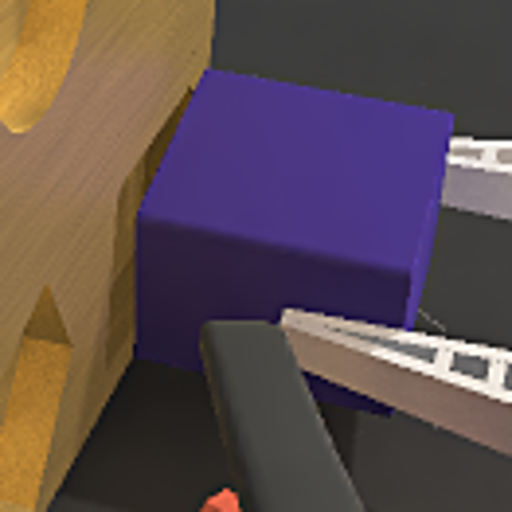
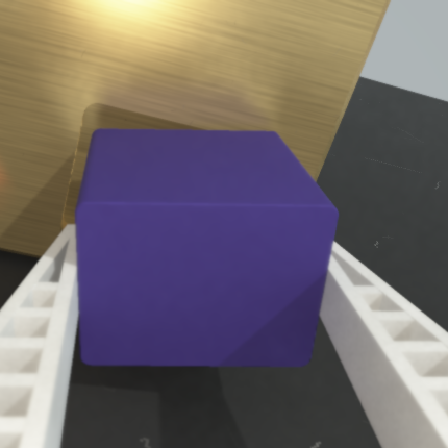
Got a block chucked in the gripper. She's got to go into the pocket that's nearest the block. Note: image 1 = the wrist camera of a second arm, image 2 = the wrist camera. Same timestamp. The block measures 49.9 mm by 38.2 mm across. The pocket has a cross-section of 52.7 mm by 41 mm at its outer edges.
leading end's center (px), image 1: (170, 210)
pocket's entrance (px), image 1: (150, 224)
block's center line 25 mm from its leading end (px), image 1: (292, 235)
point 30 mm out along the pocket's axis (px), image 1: (298, 255)
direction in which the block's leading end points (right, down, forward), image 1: [-0.94, -0.19, 0.27]
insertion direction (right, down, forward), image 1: [-0.94, -0.19, 0.27]
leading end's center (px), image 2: (182, 196)
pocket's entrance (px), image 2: (163, 193)
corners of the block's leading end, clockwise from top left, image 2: (91, 128), (280, 130), (263, 258), (93, 256)
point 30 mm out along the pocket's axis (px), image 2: (169, 240)
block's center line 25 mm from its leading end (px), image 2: (190, 236)
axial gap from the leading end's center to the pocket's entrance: 2.6 mm
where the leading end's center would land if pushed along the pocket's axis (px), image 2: (181, 193)
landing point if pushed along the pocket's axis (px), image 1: (158, 207)
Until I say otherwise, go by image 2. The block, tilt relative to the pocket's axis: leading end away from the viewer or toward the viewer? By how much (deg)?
0°
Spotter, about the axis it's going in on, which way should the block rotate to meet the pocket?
Clockwise
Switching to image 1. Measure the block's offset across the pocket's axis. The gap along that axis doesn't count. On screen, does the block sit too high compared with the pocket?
Yes
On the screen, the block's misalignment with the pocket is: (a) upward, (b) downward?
(a) upward
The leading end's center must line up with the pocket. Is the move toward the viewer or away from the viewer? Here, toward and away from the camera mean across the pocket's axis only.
toward
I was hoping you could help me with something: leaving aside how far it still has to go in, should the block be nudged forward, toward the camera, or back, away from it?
forward
